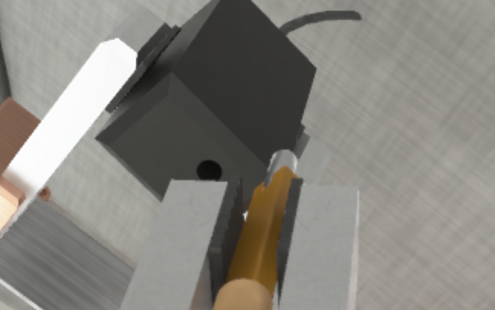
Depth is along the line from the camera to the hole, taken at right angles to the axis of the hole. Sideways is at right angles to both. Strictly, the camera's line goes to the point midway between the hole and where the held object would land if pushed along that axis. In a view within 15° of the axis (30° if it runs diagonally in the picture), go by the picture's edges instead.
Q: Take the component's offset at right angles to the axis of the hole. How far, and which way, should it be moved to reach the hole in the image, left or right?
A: 11 mm left

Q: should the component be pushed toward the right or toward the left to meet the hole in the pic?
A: toward the left

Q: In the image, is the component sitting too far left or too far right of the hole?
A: Right

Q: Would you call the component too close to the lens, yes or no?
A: Yes

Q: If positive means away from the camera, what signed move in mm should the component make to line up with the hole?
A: +13 mm
